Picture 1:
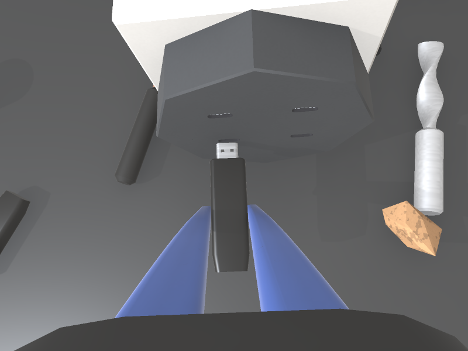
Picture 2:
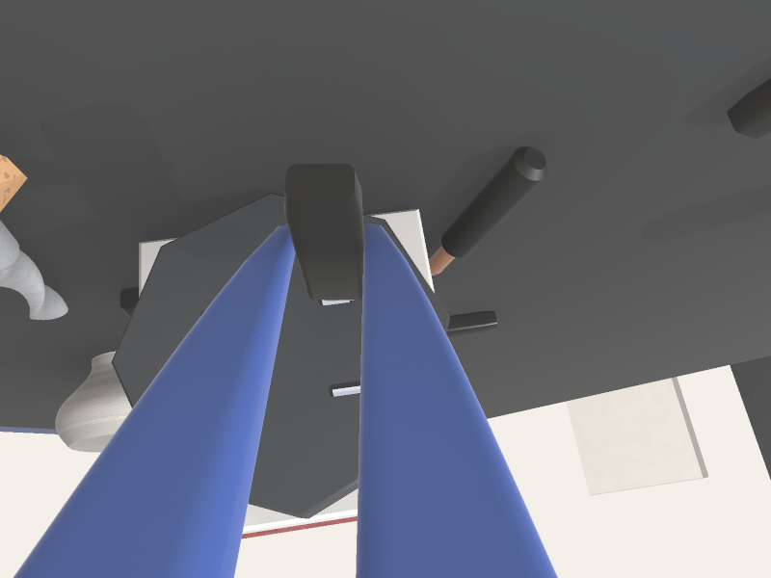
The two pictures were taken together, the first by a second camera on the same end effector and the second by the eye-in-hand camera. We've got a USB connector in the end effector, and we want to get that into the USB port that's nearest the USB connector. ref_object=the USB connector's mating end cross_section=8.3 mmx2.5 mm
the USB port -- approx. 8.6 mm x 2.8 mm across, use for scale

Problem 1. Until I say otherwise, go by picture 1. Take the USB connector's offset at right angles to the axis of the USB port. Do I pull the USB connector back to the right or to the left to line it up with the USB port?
right
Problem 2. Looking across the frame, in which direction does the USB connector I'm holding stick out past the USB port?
To the left.
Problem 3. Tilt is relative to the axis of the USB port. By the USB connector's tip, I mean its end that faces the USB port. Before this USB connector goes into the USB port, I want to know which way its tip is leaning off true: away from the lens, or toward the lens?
Toward the lens
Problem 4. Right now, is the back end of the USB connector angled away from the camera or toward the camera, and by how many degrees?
Away from the camera, 2.9 degrees
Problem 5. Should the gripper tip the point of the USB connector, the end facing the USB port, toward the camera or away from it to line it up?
Away from it
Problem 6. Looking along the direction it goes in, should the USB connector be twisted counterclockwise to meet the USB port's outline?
Yes.
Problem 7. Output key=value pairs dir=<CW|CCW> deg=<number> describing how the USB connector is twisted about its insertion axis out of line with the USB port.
dir=CW deg=7.5
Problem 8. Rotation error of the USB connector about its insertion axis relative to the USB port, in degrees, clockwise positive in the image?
+7.5
